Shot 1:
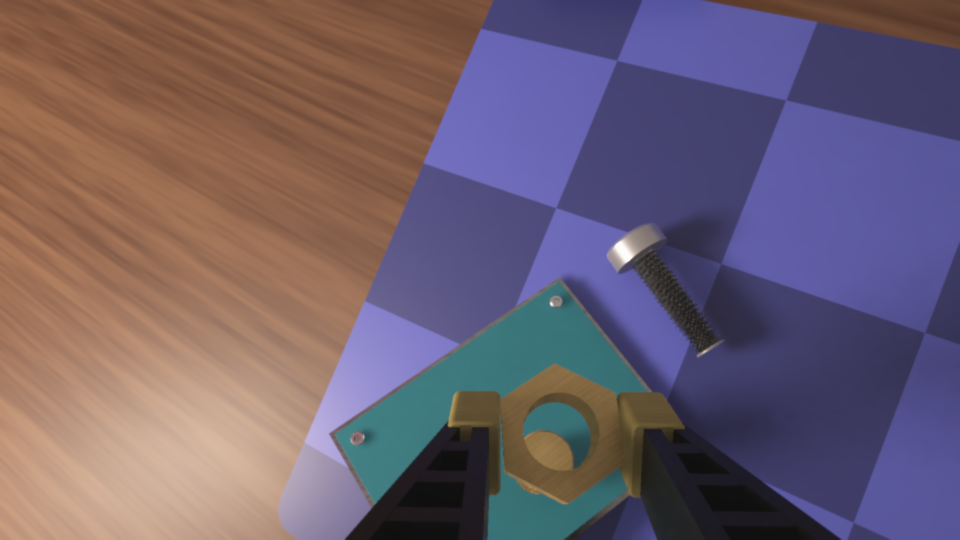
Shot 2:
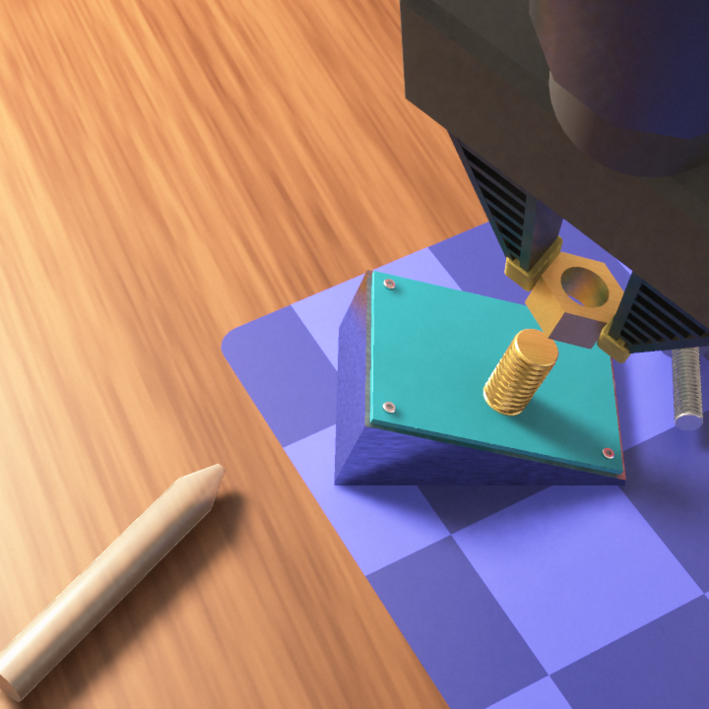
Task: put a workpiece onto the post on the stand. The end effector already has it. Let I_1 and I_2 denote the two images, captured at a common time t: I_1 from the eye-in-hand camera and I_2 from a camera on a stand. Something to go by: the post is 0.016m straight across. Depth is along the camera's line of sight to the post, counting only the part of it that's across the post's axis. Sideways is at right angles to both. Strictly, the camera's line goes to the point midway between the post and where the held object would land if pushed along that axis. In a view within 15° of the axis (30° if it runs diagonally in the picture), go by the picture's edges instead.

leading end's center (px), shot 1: (555, 437)
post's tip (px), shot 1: (544, 460)
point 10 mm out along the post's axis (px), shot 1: (547, 457)
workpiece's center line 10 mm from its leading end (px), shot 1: (559, 432)
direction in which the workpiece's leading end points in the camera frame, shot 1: [0.03, 0.37, 0.93]
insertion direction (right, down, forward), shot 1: [0.03, 0.37, 0.93]
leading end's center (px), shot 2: (567, 313)
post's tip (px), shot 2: (537, 346)
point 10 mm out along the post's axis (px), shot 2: (549, 327)
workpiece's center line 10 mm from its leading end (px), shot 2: (580, 294)
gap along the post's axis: 16 mm
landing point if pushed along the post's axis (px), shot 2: (547, 343)
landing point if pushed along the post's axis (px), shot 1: (550, 443)
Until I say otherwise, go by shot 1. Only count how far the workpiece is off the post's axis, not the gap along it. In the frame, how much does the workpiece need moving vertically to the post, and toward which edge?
4 mm, toward the bottom edge
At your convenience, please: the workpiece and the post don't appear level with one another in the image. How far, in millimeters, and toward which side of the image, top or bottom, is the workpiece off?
Toward the top, 4 mm
